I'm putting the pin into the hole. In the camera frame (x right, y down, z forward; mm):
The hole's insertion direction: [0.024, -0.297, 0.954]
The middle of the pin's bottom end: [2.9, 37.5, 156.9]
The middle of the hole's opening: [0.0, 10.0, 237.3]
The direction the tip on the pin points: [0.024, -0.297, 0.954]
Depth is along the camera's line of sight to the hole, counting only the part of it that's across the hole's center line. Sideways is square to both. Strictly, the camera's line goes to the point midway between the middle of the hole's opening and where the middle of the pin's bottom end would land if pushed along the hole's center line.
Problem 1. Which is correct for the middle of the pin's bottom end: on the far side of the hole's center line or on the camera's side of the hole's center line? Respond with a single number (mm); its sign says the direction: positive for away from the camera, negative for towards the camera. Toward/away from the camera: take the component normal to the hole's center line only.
+2.1

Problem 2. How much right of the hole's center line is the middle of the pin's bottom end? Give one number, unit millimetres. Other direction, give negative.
+5.0

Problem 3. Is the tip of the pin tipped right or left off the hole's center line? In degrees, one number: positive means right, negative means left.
0
